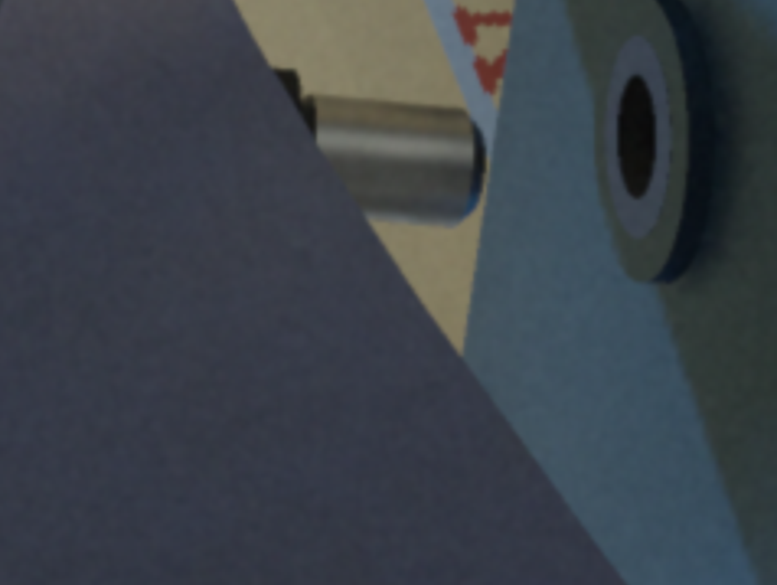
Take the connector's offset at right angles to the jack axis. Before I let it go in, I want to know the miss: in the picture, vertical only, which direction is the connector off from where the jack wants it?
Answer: Down
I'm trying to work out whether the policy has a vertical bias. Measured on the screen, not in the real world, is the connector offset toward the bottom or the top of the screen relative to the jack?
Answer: Bottom
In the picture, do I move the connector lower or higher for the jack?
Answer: Move it higher in the picture.
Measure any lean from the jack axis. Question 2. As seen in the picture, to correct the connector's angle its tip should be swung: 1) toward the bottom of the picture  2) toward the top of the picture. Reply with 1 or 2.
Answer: 2
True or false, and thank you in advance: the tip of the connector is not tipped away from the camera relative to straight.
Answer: False
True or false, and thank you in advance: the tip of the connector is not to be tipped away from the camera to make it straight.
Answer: True
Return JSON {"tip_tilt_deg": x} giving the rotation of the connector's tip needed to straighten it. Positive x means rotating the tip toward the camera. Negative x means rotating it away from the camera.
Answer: {"tip_tilt_deg": 3}
